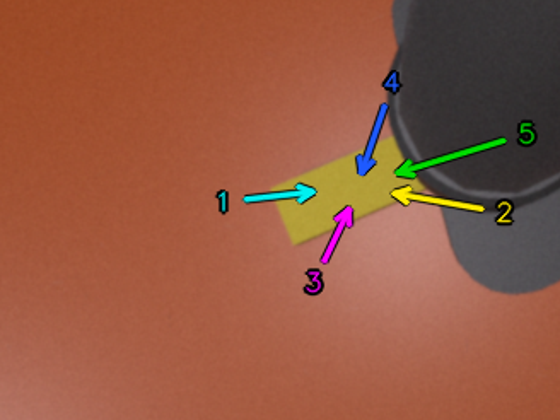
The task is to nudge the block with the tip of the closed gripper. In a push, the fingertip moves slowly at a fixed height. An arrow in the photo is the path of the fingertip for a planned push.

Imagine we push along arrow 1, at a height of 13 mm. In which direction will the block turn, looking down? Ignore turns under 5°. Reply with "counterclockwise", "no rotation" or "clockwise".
no rotation
